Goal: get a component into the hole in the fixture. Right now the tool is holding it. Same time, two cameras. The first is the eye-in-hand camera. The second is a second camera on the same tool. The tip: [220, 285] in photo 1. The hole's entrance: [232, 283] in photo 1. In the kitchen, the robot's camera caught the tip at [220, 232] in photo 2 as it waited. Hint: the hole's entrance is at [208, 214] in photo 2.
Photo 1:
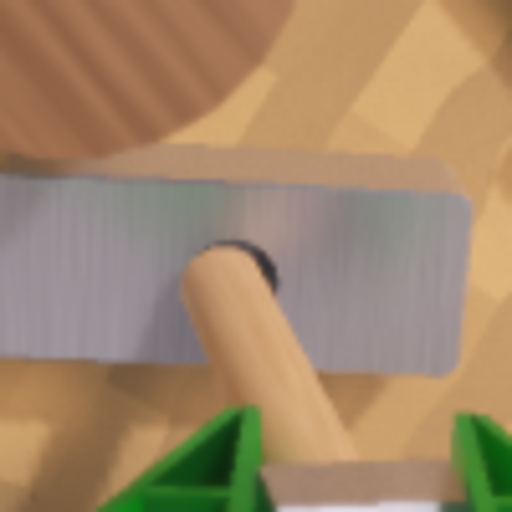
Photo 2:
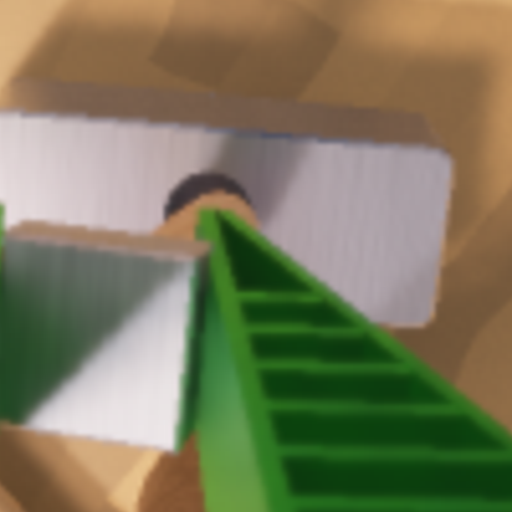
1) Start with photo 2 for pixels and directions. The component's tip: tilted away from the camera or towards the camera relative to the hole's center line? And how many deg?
Away, 8°
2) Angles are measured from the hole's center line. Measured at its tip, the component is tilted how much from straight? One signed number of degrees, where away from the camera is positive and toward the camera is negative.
+8°
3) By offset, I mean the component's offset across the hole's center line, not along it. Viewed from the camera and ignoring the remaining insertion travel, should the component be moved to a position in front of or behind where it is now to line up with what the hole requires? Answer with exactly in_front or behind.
in_front
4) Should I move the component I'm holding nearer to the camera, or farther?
I should move it nearer.
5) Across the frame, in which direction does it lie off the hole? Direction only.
right
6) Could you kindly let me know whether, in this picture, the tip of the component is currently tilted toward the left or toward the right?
The tip is tilted toward the right.
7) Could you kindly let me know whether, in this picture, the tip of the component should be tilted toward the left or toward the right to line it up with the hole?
The tip should be tilted toward the left.
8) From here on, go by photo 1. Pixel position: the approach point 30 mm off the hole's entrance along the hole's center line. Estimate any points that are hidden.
[234, 357]
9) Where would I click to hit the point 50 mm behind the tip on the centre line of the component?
[313, 479]
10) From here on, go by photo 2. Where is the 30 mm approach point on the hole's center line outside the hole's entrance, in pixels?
[210, 284]
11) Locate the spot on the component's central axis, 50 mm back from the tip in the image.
[139, 300]
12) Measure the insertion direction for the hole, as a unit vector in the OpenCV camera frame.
[0.06, -0.34, 0.94]
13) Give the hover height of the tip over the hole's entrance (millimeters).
4.4 mm
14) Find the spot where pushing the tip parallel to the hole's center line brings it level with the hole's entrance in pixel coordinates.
[219, 222]
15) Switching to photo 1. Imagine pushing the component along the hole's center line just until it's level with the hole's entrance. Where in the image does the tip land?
[220, 275]
